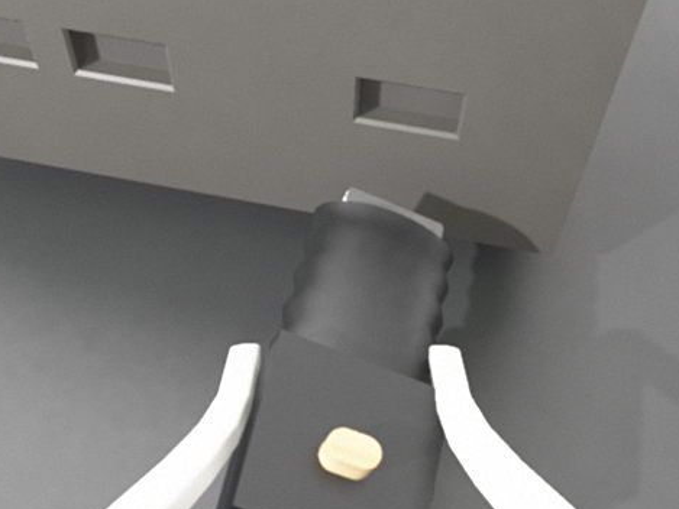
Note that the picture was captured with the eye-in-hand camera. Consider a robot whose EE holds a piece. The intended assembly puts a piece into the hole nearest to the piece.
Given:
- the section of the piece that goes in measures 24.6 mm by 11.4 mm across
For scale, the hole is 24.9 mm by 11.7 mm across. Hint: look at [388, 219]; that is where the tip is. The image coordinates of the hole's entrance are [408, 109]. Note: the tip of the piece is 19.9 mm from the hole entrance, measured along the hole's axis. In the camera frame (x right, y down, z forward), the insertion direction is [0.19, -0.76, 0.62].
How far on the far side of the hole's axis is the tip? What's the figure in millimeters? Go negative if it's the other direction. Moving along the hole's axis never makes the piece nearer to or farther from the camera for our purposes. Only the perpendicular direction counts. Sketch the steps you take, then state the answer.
Tip at [388, 219], hole at [408, 109]
Gap along the axis ≈ 19.9 mm
Pushed straight in, it lands at [401, 165]
Its miss has a component of 56.7 px farther from the camera
Scale that way ≈ 3.12 px/mm
Offset = 56.7 / 3.12 = 18.2 mm
So: 18.2
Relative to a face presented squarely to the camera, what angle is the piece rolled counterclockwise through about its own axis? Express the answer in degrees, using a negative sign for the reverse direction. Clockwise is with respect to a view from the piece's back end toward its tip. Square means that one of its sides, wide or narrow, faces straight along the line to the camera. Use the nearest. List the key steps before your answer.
Across its tip, its midline runs from [344, 201] to [432, 237]
Square to the camera, that would run from [342, 208] to [435, 230]
So it's rolled about 12° clockwise
So: -12
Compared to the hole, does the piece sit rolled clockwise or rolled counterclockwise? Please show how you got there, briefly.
Across its tip, its midline runs from [344, 201] to [432, 237]
Matched to the hole, that would run from [341, 211] to [435, 228]
So it's rolled about 17° clockwise
So: Clockwise
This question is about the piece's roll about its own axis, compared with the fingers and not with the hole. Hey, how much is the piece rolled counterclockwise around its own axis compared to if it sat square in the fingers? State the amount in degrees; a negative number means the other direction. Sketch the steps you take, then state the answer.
Across its tip, its midline runs from [344, 201] to [432, 237]
Square in the fingers, that would run from [341, 212] to [436, 227]
So it's rolled about 19° clockwise
So: -19
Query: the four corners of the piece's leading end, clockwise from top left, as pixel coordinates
[351, 187], [441, 224], [423, 250], [337, 215]
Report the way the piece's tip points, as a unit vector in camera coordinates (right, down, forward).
[0.19, -0.76, 0.62]
